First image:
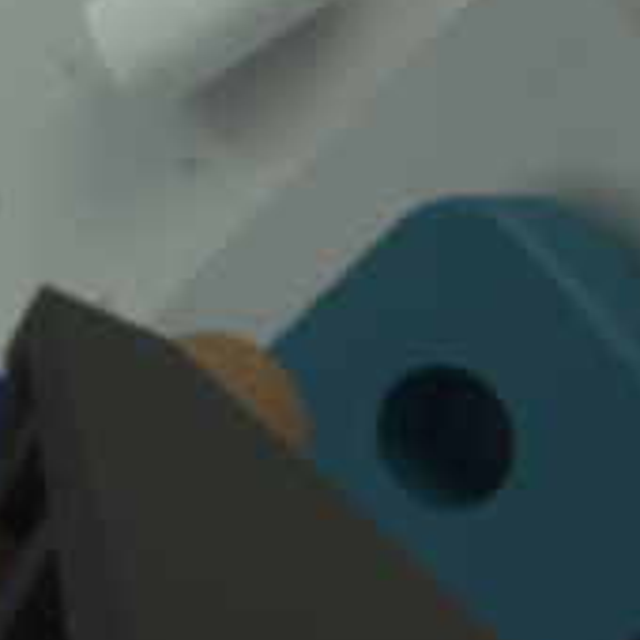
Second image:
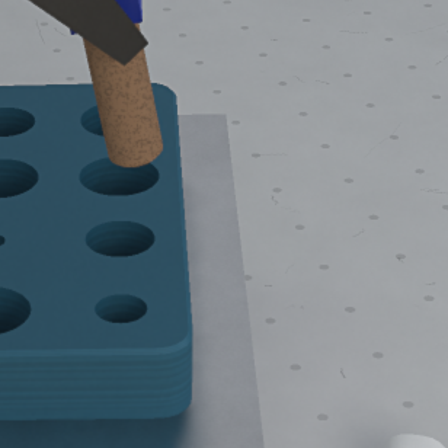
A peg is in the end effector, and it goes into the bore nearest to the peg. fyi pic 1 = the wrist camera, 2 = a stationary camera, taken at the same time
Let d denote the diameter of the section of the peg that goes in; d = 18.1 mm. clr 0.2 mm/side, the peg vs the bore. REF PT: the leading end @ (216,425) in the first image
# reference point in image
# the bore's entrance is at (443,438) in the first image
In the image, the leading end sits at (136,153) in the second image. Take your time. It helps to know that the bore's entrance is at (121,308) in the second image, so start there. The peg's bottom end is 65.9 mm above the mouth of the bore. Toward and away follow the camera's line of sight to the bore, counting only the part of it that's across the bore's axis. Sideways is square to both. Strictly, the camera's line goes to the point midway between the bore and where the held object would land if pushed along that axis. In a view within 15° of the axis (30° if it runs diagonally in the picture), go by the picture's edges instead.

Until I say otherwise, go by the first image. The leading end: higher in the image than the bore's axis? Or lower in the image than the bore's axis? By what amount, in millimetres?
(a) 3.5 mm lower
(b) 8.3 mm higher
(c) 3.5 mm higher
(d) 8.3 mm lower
b
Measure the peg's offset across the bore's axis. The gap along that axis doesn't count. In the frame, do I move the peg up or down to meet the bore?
down
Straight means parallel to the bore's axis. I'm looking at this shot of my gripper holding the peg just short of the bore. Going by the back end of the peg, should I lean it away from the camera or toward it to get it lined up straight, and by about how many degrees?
Away from the camera, 9°
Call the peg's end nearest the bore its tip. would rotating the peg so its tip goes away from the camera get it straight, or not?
no
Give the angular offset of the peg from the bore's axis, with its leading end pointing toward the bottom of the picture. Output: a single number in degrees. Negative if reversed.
-7
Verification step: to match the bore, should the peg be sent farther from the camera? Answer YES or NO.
YES
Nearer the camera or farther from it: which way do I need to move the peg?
Farther from it.
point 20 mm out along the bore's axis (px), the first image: (383,459)
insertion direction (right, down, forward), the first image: [0.54, 0.07, 0.84]
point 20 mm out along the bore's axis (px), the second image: (120,260)
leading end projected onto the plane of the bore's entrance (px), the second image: (137,321)
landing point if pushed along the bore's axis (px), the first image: (458,363)
